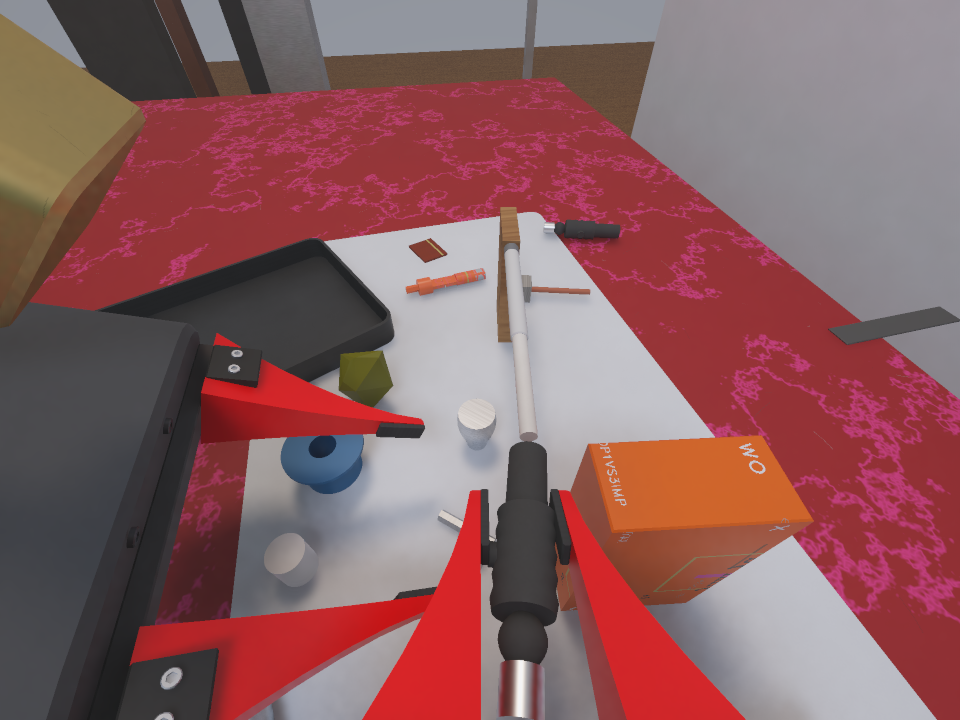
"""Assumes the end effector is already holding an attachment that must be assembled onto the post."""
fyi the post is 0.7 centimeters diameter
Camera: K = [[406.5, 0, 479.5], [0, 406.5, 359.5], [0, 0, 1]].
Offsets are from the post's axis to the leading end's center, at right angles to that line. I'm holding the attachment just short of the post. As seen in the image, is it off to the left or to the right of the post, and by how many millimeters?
To the left, 0.8 mm
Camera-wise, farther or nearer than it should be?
Nearer
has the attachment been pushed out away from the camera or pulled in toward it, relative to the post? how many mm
pulled in toward the camera, 8.4 mm
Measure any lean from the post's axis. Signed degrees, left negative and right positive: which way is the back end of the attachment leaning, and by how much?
-5.3°
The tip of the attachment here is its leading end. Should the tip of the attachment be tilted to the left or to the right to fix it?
The tip should be tilted to the left.
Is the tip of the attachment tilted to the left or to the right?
The tip is tilted to the right.
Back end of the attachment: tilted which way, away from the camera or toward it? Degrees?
Toward the camera, 9.4°
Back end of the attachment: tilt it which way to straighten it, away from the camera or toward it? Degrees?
Away from the camera, 9.4°
